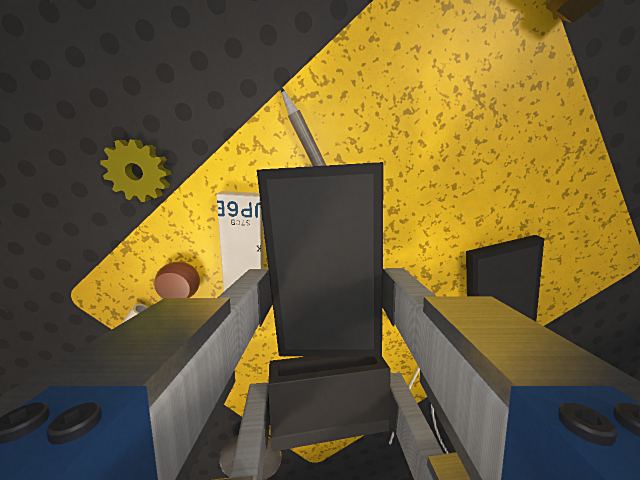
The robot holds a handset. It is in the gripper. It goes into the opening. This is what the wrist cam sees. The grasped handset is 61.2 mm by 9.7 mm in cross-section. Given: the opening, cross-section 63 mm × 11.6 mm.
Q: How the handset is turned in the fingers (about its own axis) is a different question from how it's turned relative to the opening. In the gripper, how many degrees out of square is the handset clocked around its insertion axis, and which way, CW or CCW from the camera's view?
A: 3° CW
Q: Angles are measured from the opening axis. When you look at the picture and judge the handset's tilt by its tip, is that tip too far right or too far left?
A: The tip is too far right.
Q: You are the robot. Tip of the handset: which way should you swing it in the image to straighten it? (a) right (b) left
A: b
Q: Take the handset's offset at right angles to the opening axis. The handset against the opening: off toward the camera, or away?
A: toward the camera
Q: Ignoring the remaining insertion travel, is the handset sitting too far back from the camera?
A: No.
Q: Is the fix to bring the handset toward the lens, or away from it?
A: Away from the lens, 6 mm.
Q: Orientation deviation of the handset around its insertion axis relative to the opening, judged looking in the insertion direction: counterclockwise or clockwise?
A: clockwise
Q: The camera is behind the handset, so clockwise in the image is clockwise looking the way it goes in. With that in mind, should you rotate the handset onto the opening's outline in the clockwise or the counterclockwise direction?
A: Rotate it in the counterclockwise direction.
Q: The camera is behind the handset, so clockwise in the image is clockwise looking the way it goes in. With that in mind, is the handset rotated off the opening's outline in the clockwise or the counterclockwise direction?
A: It's rotated off in the clockwise direction.
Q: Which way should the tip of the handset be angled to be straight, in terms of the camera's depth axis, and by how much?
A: Toward the camera, 7°
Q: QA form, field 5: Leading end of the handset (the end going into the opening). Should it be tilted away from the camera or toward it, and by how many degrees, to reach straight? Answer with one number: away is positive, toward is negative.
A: -7°
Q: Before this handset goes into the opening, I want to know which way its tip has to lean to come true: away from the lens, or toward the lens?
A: Toward the lens
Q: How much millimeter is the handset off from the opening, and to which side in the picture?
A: 1 mm to the right
